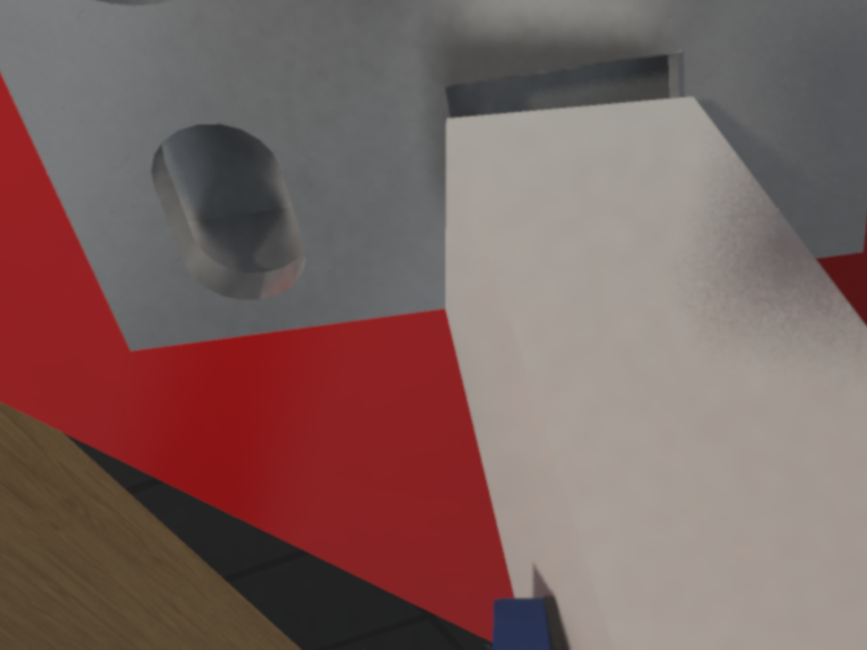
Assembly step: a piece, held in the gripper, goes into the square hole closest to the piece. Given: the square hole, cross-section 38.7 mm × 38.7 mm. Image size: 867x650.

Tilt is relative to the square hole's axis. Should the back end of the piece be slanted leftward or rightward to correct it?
It should be slanted leftward.
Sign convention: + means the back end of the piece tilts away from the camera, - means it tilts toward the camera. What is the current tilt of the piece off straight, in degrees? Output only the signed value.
+4
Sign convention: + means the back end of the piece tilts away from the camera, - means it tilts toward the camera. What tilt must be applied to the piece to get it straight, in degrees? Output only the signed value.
-4
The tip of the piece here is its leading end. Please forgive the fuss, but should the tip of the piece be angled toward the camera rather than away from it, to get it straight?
No
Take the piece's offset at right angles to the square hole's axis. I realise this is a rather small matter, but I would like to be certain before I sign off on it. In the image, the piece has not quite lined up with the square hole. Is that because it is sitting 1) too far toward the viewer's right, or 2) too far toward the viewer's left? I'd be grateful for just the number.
2
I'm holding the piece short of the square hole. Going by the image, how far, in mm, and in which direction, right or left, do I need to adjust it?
3.0 mm, right
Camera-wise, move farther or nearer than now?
Farther
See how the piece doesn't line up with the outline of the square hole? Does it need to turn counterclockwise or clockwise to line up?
counterclockwise
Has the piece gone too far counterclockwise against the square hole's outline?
No
